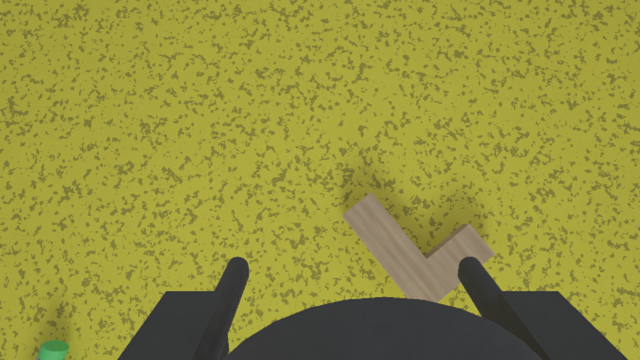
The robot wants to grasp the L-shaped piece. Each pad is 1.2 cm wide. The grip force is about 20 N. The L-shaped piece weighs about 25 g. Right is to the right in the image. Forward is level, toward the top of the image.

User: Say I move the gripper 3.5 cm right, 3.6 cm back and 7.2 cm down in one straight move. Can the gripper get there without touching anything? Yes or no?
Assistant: Yes

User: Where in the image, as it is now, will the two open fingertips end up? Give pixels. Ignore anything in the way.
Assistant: [332, 320] and [478, 320]

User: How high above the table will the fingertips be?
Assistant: 4.2 cm

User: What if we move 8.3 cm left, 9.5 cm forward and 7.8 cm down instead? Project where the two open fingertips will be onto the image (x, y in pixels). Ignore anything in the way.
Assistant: [151, 109] and [280, 108]

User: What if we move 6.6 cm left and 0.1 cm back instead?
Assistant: [90, 272] and [295, 272]
